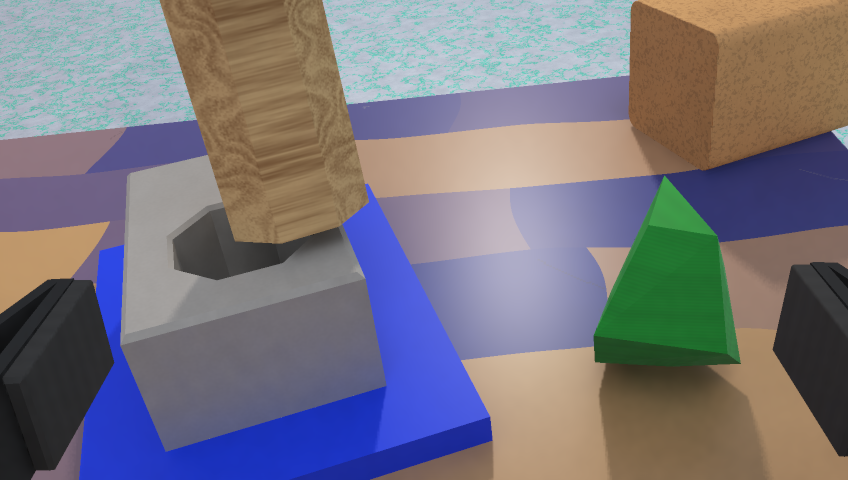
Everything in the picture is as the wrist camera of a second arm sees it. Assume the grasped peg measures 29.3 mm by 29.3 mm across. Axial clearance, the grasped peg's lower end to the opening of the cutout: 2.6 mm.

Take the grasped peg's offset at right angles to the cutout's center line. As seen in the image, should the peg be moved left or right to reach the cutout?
Left
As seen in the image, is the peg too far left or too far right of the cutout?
Too far right
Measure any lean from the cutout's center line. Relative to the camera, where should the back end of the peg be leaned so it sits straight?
Toward the camera
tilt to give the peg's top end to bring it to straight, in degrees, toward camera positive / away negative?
+9°
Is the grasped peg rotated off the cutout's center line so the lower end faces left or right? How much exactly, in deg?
Right, 1 deg
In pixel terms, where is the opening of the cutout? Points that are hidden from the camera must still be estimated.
[242, 232]
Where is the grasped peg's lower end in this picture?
[298, 212]
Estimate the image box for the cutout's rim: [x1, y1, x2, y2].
[171, 195, 313, 275]
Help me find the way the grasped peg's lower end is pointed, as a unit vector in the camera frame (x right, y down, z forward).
[0.18, 0.89, 0.41]
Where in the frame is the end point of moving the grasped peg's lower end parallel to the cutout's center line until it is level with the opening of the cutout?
[301, 222]
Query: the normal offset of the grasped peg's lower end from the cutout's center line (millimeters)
13 mm
